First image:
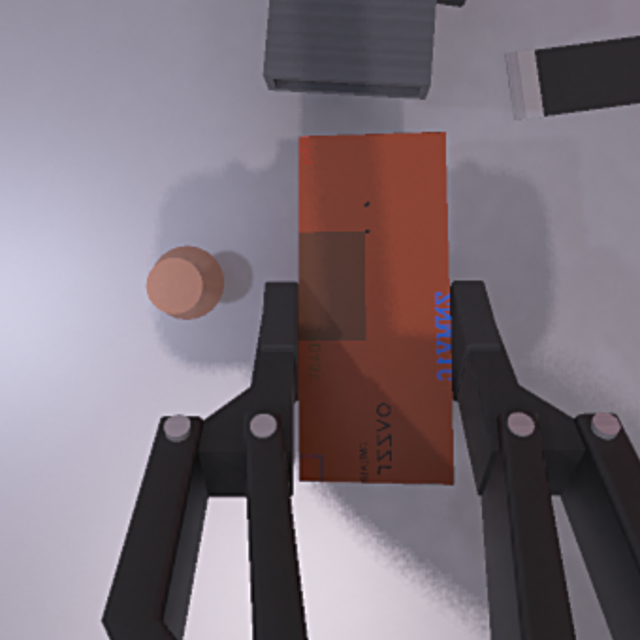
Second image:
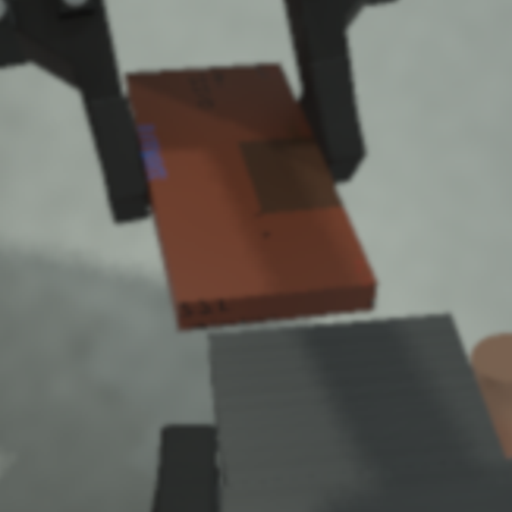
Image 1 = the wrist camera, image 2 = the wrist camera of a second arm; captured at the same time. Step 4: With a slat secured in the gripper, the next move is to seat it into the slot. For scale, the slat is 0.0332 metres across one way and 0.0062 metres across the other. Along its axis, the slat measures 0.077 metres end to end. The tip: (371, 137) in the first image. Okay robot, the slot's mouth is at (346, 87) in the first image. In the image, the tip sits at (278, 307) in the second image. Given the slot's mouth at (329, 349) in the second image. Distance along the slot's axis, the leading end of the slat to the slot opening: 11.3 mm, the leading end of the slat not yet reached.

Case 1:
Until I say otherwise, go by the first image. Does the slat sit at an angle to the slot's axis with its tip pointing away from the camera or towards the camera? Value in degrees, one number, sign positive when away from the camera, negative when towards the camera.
1
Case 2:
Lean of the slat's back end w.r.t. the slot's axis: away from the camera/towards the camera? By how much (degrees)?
towards, 1°
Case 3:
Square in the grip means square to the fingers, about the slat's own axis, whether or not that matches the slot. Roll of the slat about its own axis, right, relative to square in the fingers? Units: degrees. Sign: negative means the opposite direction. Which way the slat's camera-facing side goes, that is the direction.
-6
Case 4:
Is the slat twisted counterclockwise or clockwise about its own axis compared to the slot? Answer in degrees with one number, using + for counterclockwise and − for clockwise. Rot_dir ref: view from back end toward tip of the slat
3
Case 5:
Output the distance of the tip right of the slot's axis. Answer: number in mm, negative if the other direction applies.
6.6
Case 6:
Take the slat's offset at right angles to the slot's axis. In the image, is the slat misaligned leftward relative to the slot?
No
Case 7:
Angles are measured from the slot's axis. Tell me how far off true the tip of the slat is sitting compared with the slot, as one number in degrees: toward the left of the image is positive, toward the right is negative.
5°
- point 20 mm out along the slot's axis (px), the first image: (339, 172)
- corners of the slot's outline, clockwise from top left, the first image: (272, 78), (420, 87), (417, 96), (276, 88)
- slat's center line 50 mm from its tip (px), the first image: (374, 357)
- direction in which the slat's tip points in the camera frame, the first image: [0.00, -0.99, 0.10]
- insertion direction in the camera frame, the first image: [0.08, -0.99, 0.07]
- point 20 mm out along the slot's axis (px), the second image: (310, 272)
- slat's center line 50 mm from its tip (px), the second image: (225, 146)
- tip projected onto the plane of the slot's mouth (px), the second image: (287, 353)
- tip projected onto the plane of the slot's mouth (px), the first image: (374, 89)
